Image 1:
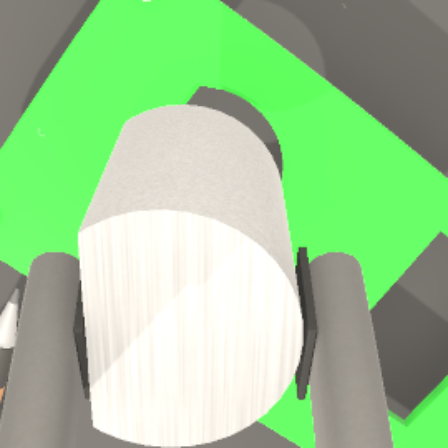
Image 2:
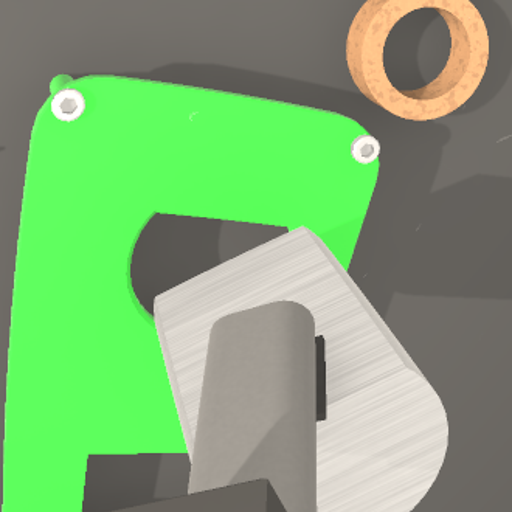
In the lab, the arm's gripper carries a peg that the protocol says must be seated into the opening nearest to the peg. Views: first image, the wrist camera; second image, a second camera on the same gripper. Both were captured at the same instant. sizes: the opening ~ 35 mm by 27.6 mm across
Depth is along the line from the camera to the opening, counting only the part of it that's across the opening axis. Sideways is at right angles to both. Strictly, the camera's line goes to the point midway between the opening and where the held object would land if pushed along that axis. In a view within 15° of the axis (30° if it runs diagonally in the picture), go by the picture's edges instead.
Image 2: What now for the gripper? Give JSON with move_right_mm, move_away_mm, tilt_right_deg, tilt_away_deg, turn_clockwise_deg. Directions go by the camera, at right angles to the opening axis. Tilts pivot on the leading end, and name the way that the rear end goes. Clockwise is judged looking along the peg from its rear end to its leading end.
{"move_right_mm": -1.9, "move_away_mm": 2.4, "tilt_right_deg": 3, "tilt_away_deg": 2, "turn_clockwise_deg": 36}
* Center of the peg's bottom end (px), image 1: [183, 200]
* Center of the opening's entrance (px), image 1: [197, 172]
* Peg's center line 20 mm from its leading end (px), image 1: [176, 248]
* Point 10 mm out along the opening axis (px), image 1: [198, 187]
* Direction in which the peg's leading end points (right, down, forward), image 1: [0.04, -0.52, 0.86]
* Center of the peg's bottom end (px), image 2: [249, 304]
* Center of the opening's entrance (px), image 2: [215, 266]
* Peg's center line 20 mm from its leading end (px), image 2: [277, 362]
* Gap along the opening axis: 22.7 mm
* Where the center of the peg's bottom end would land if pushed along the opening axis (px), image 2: [218, 252]
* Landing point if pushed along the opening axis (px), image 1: [185, 164]
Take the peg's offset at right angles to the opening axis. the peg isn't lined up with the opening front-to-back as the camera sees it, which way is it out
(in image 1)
forward, toward the camera
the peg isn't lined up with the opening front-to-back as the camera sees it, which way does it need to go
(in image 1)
back, away from the camera
